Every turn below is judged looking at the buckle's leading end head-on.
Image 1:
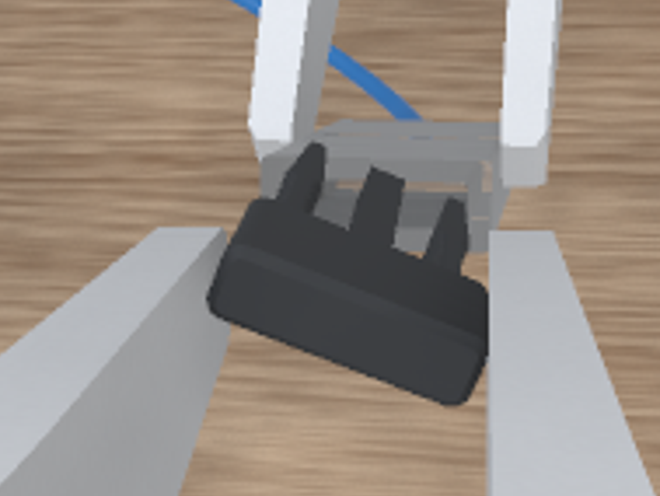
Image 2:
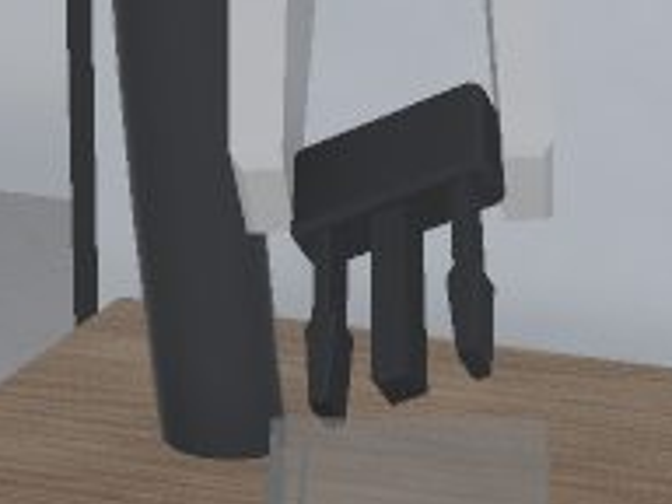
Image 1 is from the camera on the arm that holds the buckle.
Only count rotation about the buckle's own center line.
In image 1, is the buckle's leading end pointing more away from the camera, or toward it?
away
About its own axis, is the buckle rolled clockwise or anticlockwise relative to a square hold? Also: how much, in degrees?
anticlockwise, 23°
